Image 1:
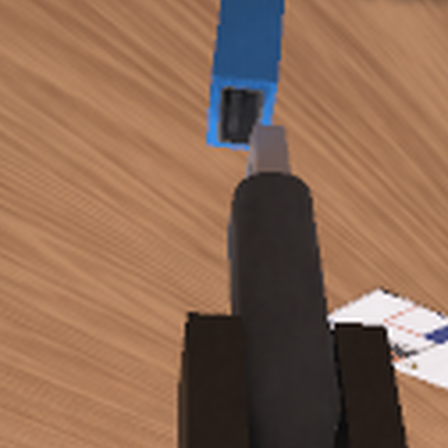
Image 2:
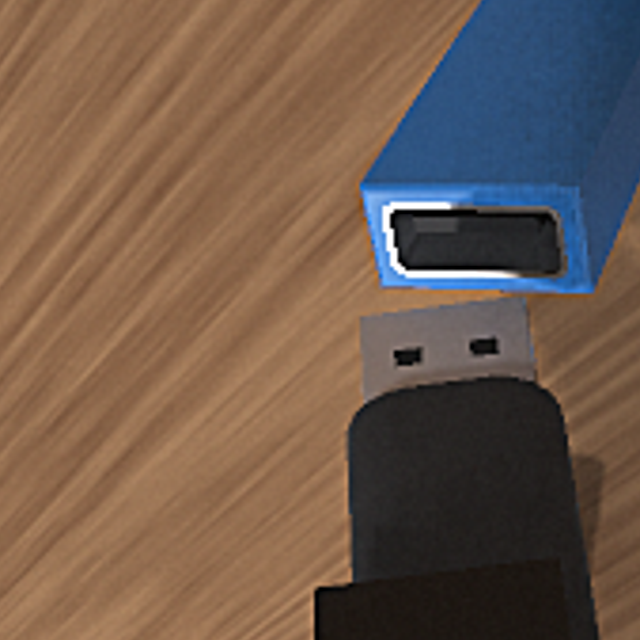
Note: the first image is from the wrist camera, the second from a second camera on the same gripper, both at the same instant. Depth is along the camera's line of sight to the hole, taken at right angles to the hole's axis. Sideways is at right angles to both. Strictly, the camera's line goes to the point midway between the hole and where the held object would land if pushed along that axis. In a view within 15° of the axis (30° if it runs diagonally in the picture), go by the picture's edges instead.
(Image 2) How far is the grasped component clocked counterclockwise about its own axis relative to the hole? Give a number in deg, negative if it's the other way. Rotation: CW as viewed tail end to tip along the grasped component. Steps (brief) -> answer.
Across its tip, its midline runs from (363, 339) to (527, 317)
Matched to the hole, that would run from (363, 341) to (527, 314)
So it's rolled about 3° clockwise
Answer: -3
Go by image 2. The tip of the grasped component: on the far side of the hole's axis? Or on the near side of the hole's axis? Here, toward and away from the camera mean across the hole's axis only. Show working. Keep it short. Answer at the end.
Image 2: tip at (445, 327), hole at (474, 240)
Image 1: tip at (263, 158), hole at (240, 117)
Let g be the gap along the axis, d the offset away from image 2's camera, and s the offset to the right in image 2
s ≈ 1.0 mm
In image 2 it looks 6.6 mm out along the axis: 0.58 g + 0.81 d - 0.01 s = 6.6
In image 1 it looks 3.8 mm across the axis (right is positive): 0.85 d + 0.53 s = 3.8
Solving: g = 6.0 mm, d = 3.8 mm
Answer: Far side
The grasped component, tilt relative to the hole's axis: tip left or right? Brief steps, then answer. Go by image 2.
Tip at (445, 327)
20 mm back along its center line: (464, 516)
If it were straight, that would be at (357, 499)
The difference has a component of 102.3 px right
At about 15.53 px/mm, that's 102.3 / 15.53 = 6.6 mm
Its tail end leans asin(6.6 / 20) = 19° that way, so its tip points left
Answer: Left
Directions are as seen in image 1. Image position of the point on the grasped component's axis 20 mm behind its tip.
(272, 255)
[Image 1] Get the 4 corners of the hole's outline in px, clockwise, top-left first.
(224, 87), (262, 92), (254, 144), (219, 140)
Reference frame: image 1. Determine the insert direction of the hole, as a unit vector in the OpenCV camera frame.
[0.09, -0.94, 0.32]
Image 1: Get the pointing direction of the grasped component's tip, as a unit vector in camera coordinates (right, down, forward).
[-0.03, -0.79, 0.61]
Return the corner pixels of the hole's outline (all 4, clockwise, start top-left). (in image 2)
(386, 209), (554, 211), (563, 273), (399, 269)
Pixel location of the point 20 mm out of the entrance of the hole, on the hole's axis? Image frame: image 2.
(392, 398)
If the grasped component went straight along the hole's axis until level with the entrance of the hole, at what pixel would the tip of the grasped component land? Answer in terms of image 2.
(467, 284)
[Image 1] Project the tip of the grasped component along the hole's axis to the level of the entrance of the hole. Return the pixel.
(266, 125)
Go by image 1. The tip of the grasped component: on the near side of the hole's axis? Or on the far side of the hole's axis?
Far side
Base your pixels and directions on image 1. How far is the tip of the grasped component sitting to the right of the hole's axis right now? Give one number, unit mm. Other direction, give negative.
3.8
